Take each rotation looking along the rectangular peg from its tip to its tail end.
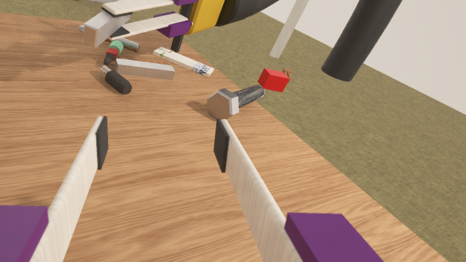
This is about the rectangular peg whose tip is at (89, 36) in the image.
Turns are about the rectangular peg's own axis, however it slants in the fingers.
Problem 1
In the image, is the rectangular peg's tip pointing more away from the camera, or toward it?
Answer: toward
